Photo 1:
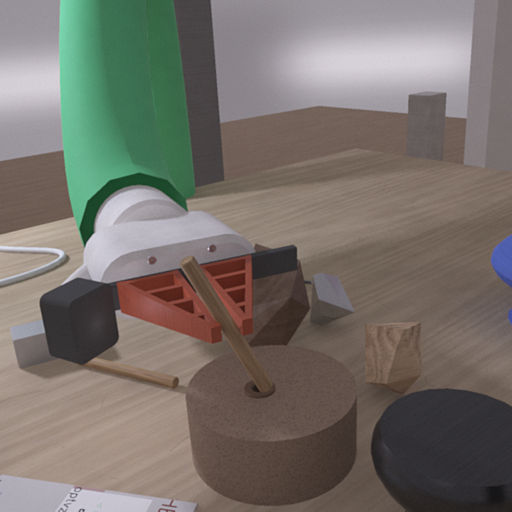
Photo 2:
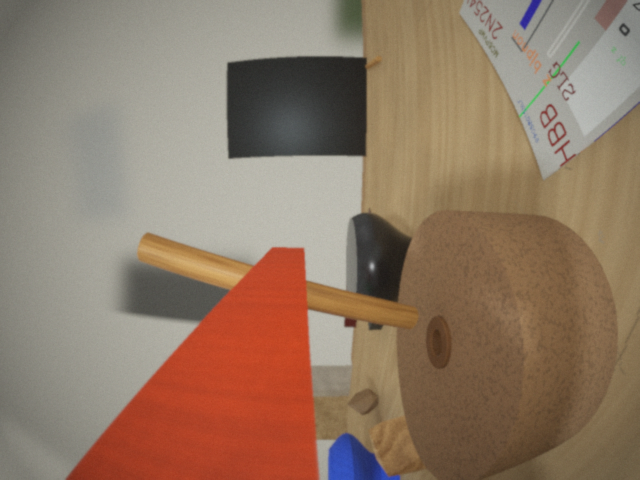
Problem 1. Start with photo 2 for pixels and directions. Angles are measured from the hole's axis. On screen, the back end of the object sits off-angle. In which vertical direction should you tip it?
Down
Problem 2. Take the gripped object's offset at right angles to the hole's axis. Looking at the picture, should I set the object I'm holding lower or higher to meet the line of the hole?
lower
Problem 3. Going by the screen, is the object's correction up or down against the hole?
The correction is down on the screen.
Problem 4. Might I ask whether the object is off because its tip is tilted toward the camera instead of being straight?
No
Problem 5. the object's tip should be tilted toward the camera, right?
yes
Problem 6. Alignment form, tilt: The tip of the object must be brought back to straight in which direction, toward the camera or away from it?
The tip must be brought back 22° toward the camera.
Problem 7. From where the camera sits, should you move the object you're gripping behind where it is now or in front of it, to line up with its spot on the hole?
In front
